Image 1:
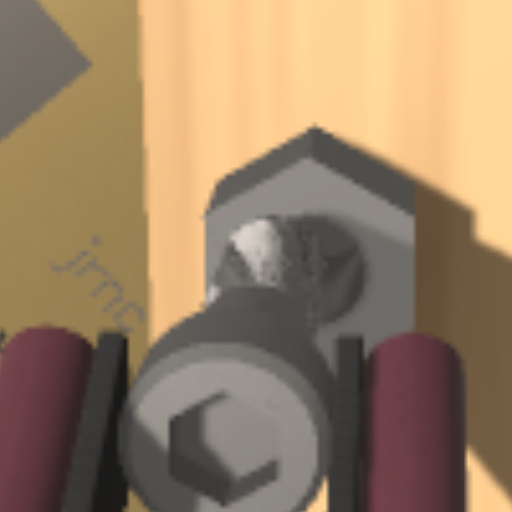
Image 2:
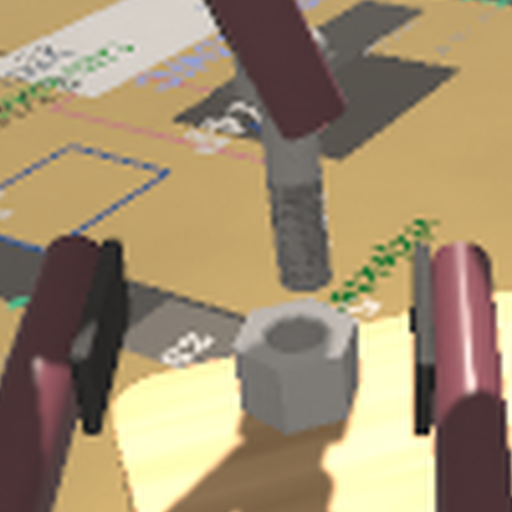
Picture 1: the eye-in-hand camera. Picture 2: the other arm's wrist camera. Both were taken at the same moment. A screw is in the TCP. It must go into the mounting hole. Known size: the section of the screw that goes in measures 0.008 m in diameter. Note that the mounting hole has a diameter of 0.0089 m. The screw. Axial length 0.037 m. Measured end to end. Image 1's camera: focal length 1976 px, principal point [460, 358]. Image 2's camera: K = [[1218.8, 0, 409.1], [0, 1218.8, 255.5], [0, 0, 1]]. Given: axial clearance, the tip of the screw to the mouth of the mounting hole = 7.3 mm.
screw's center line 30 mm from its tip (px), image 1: [236, 404]
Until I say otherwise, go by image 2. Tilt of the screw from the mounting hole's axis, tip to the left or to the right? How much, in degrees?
right, 0.6°
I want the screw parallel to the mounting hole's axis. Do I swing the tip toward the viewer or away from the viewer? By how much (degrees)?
away, 0.4°
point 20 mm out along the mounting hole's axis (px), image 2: [282, 215]
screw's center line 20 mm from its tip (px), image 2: [292, 157]
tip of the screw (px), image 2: [306, 279]
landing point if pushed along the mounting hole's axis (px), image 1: [281, 239]
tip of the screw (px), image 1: [275, 264]
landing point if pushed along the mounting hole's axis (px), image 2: [310, 320]
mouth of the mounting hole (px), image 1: [309, 274]
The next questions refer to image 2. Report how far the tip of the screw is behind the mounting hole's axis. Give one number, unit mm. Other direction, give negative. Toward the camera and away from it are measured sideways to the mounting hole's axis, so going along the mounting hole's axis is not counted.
3
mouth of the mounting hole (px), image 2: [295, 332]
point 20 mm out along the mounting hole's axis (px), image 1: [294, 355]
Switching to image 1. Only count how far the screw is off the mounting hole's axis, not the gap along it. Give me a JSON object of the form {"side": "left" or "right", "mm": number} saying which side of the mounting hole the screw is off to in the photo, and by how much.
{"side": "left", "mm": 3}
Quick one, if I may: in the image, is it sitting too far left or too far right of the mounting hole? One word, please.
left
